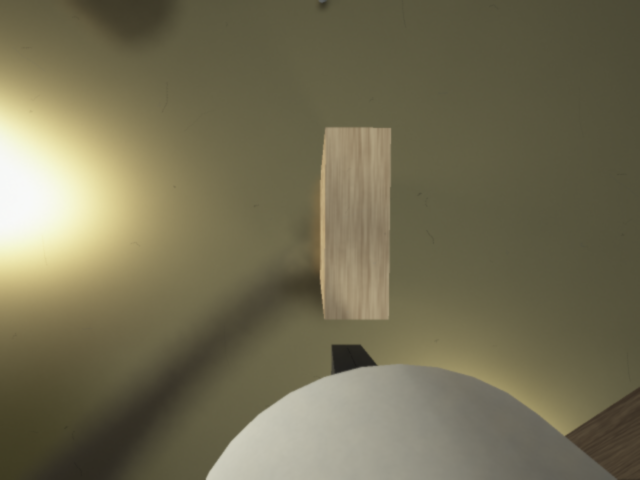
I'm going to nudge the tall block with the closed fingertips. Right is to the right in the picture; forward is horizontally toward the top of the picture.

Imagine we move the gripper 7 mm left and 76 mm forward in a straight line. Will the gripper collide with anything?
Yes.
